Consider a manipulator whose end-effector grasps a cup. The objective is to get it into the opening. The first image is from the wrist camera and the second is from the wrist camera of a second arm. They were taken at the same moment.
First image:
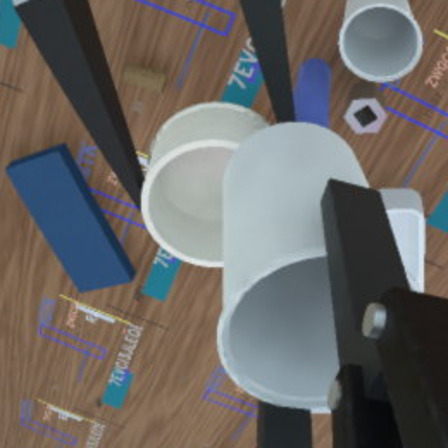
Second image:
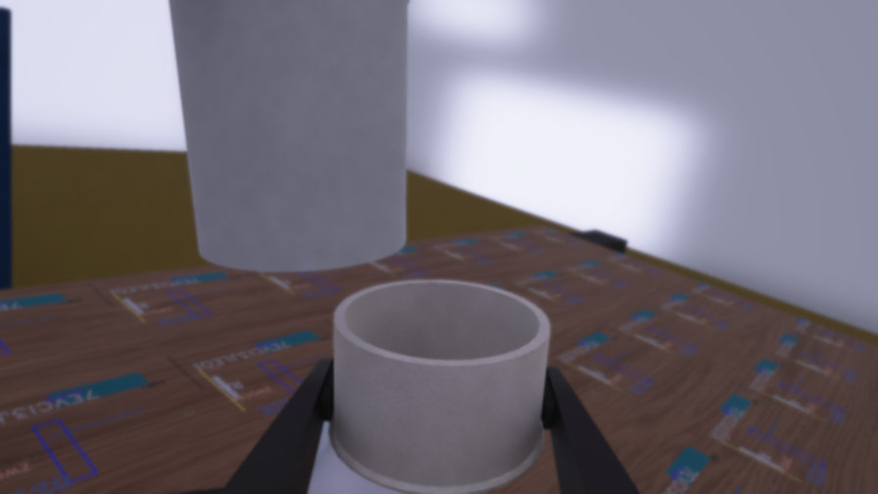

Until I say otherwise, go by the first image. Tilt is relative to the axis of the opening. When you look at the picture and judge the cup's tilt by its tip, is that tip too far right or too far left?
The tip is too far left.

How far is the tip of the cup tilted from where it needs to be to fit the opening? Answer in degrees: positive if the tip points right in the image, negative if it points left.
-2°

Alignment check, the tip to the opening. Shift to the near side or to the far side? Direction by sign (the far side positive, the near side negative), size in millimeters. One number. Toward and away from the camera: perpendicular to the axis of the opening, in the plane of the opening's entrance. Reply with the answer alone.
20

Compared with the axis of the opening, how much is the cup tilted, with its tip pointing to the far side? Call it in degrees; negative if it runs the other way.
0

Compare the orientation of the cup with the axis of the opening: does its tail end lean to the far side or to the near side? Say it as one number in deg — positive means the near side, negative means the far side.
0
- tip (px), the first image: [292, 184]
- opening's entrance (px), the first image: [214, 207]
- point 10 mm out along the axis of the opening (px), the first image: [213, 221]
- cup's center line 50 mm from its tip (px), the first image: [312, 280]
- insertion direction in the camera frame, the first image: [-0.06, -0.58, 0.81]
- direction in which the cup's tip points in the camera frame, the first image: [-0.11, -0.59, 0.80]
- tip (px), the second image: [306, 242]
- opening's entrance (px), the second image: [442, 315]
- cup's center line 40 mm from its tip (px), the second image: [296, 54]
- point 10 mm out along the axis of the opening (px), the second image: [444, 277]
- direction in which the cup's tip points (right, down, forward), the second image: [-0.01, 0.97, 0.26]
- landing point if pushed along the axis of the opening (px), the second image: [307, 328]
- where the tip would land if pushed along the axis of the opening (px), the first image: [288, 155]

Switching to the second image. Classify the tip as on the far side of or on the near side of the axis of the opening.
near side

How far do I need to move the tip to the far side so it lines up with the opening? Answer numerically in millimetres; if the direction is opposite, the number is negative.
9
